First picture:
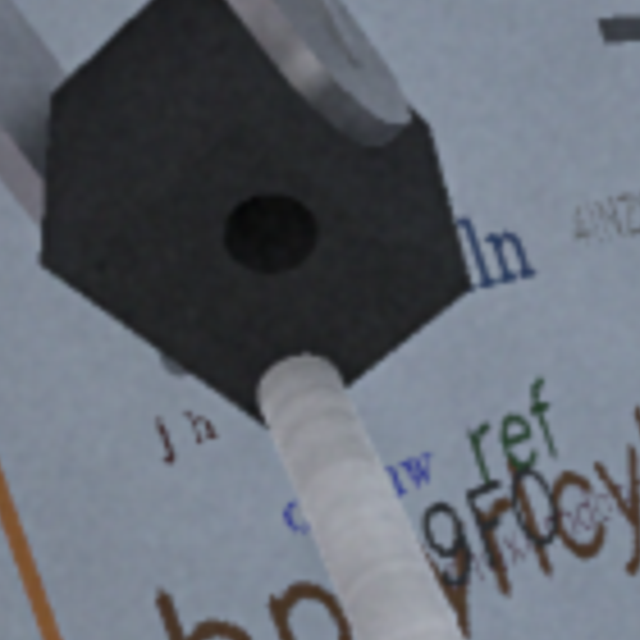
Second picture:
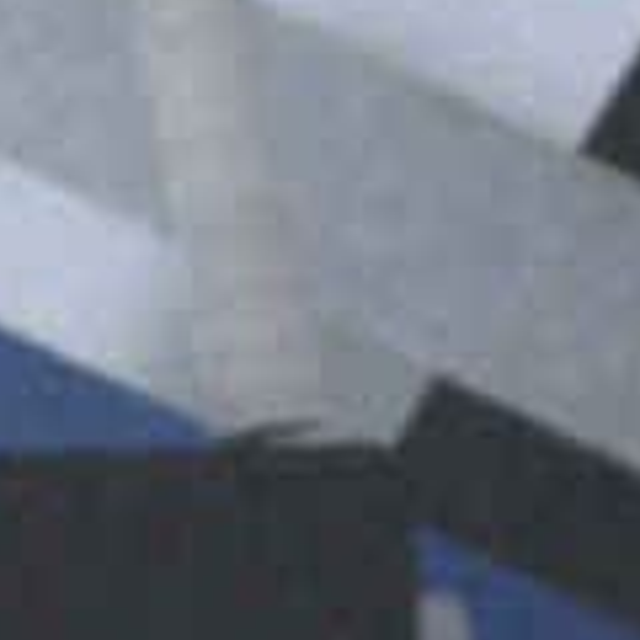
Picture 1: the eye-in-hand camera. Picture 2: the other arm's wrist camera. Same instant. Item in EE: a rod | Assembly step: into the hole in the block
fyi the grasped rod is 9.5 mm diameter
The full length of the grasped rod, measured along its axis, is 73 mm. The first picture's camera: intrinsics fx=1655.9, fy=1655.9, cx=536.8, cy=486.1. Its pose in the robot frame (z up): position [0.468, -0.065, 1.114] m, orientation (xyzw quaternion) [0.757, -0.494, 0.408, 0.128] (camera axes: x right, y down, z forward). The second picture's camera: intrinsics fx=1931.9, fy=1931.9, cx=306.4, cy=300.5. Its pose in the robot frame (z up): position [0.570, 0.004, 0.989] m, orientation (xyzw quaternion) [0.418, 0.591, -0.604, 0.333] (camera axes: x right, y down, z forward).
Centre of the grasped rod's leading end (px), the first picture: [299, 389]
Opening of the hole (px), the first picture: [271, 234]
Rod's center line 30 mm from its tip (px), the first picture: [378, 568]
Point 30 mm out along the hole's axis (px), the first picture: [292, 416]
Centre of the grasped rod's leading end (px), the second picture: [271, 432]
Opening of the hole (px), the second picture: [116, 448]
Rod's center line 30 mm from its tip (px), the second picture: [209, 82]
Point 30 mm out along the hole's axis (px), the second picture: [107, 39]
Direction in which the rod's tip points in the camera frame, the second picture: [0.18, 0.97, -0.19]
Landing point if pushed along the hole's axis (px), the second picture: [271, 444]
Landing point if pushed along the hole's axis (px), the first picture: [298, 384]
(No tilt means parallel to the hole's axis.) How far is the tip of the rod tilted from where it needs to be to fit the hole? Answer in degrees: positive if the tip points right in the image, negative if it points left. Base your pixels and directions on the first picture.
-11°
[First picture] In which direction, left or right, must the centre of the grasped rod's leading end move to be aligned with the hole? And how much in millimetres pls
Left, 1.0 mm
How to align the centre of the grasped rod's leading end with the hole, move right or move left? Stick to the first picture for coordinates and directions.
Left
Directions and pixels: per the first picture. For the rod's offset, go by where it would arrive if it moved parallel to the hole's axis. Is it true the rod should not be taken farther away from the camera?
Yes
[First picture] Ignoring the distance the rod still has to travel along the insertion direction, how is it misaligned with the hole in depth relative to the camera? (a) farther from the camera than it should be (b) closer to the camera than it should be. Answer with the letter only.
a
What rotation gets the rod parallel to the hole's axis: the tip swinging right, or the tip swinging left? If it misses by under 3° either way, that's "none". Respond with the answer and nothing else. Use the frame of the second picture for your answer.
Left
